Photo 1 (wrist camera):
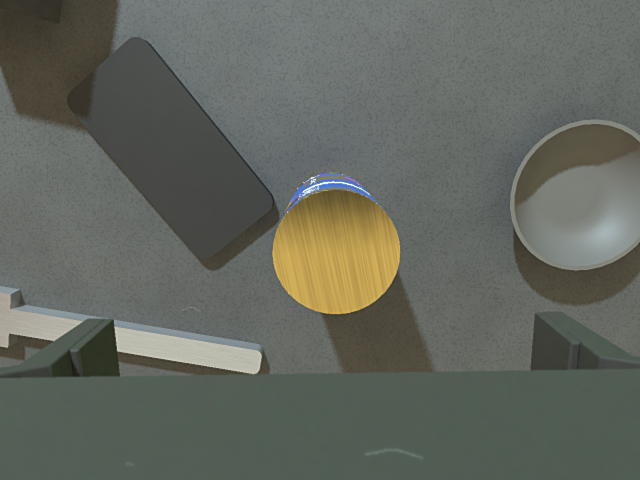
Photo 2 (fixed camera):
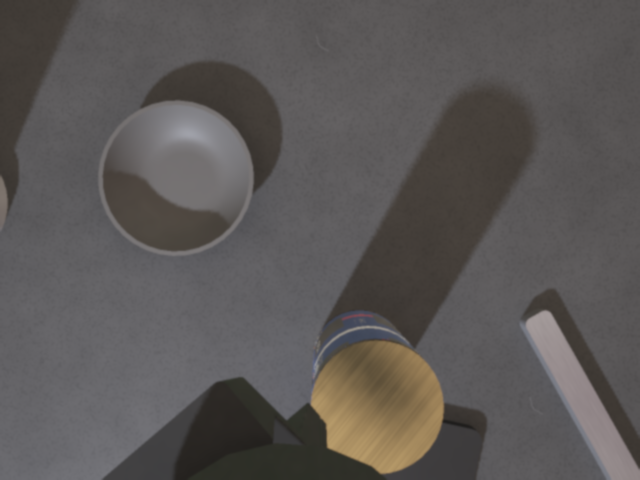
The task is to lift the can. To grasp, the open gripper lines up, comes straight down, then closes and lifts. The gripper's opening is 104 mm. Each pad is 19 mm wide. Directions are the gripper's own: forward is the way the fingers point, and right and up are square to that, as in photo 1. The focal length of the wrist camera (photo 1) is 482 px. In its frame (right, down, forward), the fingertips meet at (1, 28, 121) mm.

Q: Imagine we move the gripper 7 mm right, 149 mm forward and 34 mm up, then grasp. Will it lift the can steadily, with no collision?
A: No.

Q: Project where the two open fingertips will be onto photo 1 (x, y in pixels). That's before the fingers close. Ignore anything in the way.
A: (238, 174) and (431, 170)
